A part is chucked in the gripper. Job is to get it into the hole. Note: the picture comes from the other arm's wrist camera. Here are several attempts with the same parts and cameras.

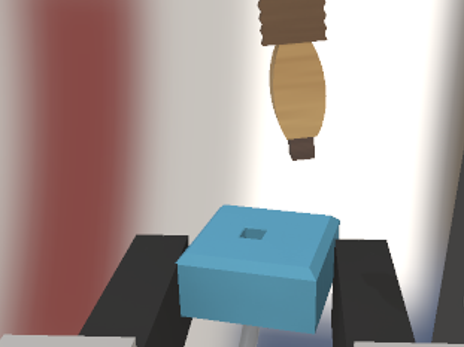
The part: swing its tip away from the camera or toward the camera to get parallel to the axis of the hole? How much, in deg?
Away, 2 degrees

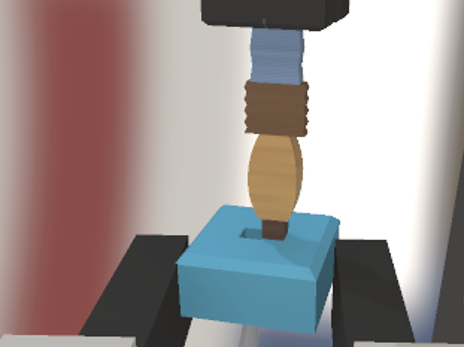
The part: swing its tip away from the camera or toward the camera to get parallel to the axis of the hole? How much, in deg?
Away, 3 degrees
